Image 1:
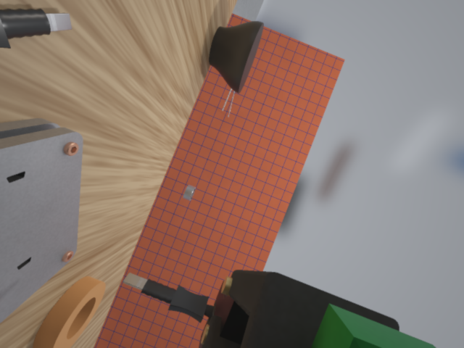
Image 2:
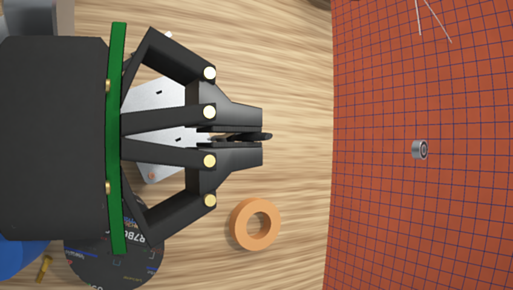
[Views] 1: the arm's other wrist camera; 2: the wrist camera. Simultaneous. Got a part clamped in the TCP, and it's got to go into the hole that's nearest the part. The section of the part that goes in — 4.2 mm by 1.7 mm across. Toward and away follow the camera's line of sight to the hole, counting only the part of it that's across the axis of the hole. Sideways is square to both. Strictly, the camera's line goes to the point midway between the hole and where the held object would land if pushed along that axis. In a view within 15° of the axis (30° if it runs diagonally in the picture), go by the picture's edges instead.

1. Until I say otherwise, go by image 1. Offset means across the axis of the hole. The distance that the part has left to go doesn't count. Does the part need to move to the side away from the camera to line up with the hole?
No

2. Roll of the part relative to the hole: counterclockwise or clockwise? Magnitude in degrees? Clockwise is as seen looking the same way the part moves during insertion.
Hard to tell from this view: somewhere between 10° clockwise and 20° counterclockwise. I'd look again from closer, or from another side.
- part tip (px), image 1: (126, 278)
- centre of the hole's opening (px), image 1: (24, 263)
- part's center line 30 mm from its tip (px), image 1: (197, 306)
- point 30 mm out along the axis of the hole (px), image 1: (108, 296)
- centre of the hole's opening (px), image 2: (178, 139)
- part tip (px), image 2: (209, 138)
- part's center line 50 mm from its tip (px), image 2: (251, 137)
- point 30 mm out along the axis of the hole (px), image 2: (191, 139)
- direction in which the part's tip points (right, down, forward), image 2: [-0.51, -0.01, 0.86]
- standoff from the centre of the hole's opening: 30.0 mm
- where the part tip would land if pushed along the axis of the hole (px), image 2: (194, 139)
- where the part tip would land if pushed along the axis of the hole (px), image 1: (54, 249)

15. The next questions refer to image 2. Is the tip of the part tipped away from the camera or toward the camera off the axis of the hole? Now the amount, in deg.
0°
